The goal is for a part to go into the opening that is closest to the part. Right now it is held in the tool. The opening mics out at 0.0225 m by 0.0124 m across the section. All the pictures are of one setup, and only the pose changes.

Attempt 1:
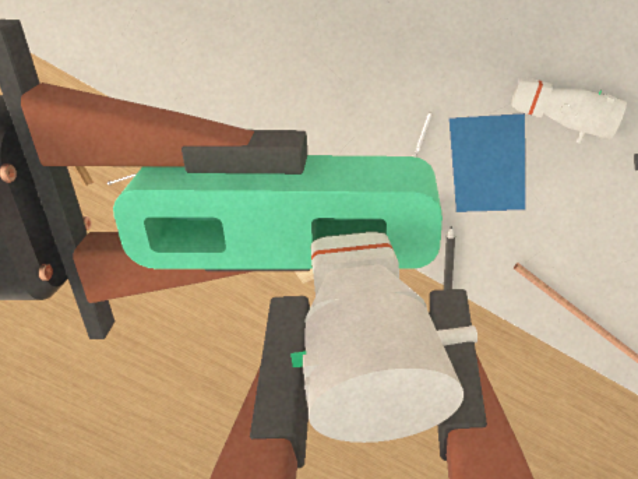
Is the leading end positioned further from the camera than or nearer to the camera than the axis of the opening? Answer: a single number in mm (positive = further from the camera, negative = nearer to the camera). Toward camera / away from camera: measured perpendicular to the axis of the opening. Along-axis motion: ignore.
2

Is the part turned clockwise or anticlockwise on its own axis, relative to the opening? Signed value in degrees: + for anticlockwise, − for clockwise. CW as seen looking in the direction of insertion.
3

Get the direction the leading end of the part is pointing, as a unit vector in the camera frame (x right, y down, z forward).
[-0.19, -0.37, 0.91]

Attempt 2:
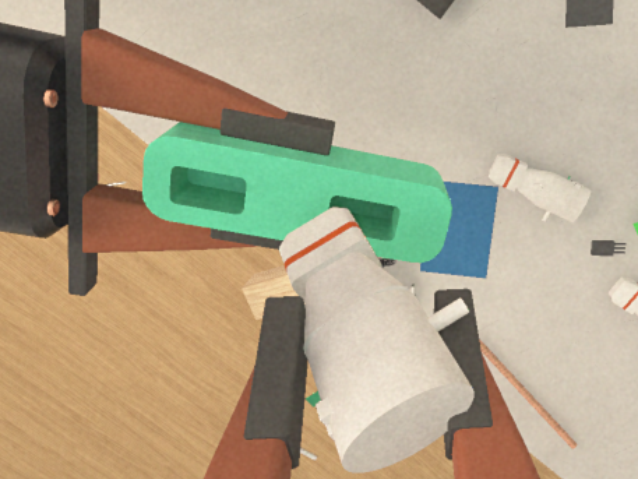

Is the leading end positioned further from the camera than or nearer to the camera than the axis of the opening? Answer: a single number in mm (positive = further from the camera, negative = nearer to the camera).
-1

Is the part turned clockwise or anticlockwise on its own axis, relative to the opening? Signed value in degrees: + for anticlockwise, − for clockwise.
39

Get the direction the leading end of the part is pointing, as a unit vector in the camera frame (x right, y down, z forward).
[-0.36, -0.51, 0.78]
